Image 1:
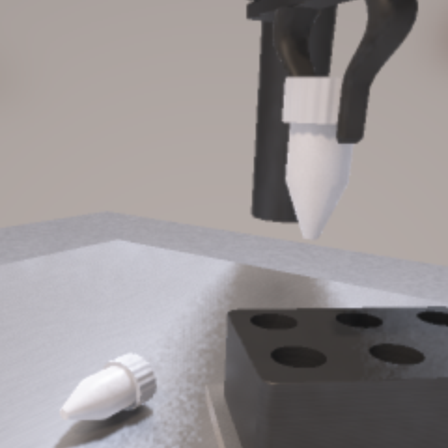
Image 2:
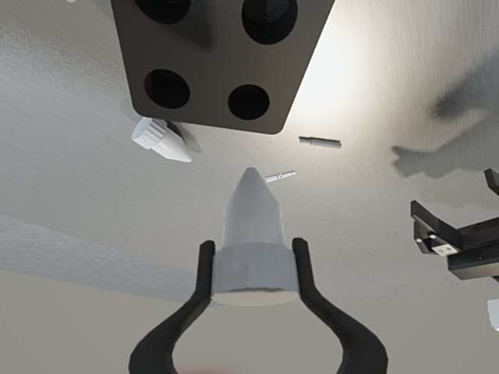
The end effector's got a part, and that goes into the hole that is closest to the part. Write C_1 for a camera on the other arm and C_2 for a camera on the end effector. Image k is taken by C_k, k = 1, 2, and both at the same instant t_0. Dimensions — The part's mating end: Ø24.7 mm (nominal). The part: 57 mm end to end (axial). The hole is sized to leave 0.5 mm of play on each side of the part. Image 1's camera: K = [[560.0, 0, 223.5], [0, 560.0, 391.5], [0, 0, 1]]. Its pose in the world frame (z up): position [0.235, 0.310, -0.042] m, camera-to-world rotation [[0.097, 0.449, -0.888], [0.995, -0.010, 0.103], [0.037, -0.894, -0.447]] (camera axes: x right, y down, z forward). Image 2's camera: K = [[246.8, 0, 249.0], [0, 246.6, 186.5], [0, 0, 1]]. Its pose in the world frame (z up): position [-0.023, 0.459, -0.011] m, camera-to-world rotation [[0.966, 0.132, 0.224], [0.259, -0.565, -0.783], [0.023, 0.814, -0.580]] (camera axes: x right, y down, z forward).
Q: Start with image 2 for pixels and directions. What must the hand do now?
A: It's lined up and straight, so guide it straight in.
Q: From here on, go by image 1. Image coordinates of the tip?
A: (310, 238)
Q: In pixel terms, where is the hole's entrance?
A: (298, 356)
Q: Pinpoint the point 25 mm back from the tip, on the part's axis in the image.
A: (317, 173)
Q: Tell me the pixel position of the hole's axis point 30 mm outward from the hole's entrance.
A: (305, 292)
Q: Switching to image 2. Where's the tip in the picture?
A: (251, 171)
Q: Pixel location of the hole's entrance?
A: (248, 103)
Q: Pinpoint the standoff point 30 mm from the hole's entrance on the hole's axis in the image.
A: (249, 137)
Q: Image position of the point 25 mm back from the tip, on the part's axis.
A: (252, 216)
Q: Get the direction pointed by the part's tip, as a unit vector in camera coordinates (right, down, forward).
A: [-0.02, -0.81, 0.58]
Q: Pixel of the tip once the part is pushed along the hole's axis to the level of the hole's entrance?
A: (248, 103)
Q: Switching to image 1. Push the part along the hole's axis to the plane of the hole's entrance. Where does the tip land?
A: (298, 356)
